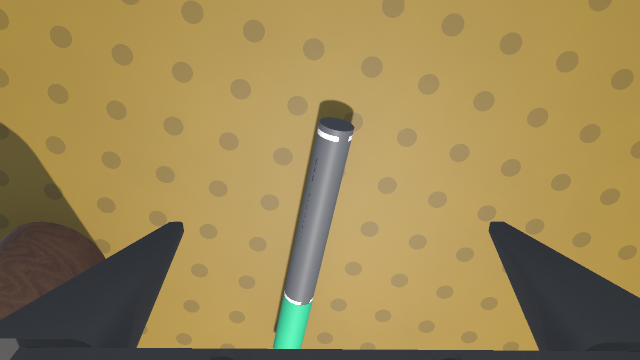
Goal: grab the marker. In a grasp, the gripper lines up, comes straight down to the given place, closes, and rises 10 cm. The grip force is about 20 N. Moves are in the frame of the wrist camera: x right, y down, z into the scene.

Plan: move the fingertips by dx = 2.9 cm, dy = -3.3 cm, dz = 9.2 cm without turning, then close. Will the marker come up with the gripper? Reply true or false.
false
